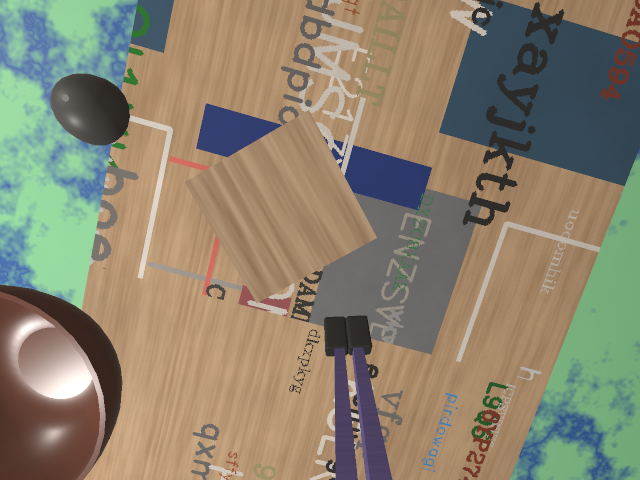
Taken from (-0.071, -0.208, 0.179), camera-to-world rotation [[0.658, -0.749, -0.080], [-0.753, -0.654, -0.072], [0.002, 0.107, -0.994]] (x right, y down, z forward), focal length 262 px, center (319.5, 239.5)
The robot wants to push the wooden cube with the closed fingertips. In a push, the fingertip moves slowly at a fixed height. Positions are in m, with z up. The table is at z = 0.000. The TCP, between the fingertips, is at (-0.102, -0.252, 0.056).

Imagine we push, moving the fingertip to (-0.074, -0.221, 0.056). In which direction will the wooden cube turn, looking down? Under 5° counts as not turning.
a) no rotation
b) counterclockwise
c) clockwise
b

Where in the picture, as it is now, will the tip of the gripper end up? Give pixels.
(335, 235)

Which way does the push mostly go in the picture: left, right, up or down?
up

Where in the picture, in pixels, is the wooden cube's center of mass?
(289, 210)

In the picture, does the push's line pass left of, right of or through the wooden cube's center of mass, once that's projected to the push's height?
Right of it

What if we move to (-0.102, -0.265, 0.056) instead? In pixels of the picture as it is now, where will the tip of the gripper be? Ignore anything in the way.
(365, 337)

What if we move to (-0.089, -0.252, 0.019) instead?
(352, 281)
